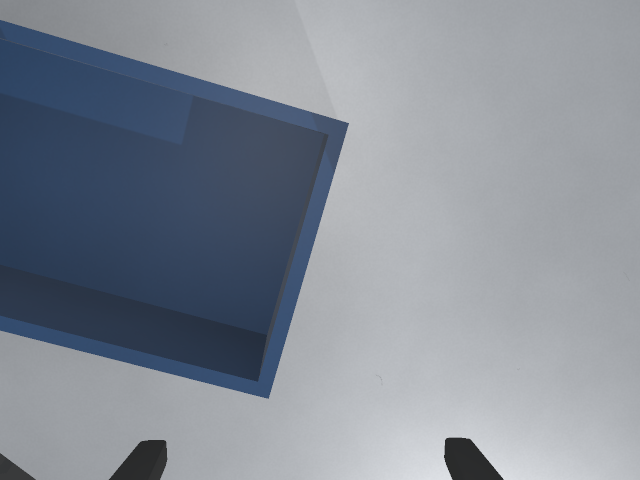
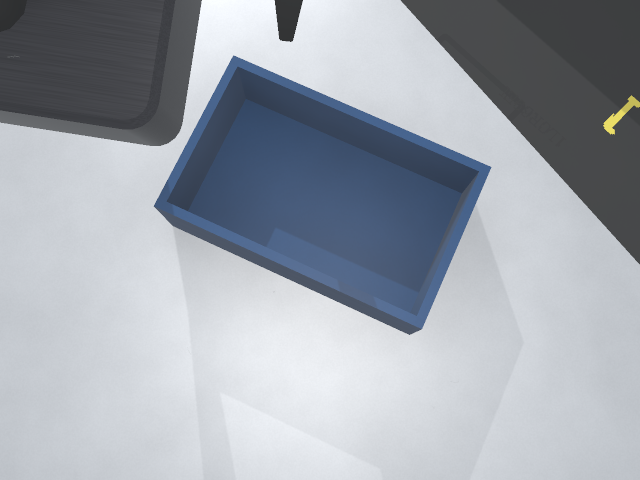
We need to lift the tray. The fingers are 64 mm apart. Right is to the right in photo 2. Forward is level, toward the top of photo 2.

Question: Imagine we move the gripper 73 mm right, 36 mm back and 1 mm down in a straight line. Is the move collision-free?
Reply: Yes.
